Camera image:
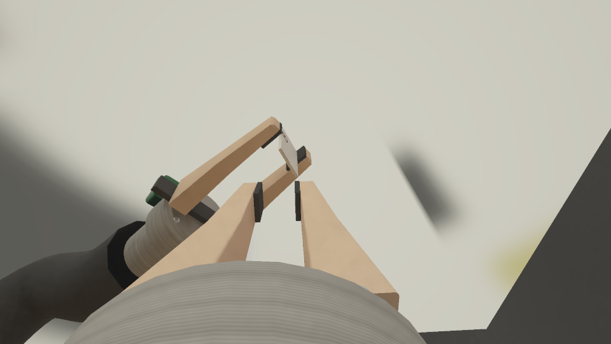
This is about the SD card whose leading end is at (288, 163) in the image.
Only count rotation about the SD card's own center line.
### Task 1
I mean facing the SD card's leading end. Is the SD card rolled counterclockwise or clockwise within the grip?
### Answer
clockwise
